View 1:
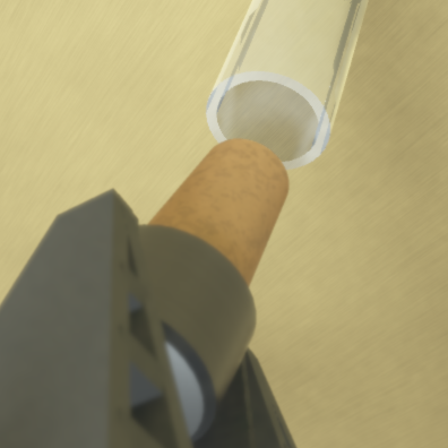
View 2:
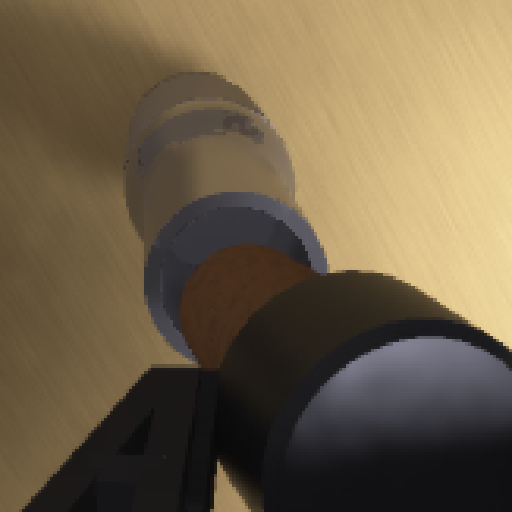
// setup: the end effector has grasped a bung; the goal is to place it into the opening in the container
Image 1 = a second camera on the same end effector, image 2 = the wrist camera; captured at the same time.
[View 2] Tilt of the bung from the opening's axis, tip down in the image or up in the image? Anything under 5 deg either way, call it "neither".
neither

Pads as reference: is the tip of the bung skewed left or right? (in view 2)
left

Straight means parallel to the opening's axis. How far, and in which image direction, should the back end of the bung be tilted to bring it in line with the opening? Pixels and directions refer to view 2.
11.5° to the left
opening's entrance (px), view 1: (267, 122)
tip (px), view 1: (245, 178)
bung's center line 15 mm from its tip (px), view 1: (207, 239)
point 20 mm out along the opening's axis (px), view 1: (232, 218)
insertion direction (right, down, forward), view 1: [0.31, -0.66, 0.68]
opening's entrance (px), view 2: (236, 282)
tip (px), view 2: (245, 309)
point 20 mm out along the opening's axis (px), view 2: (251, 334)
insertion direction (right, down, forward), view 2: [-0.09, -0.25, 0.96]
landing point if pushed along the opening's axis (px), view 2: (237, 280)
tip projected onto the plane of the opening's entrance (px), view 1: (265, 123)
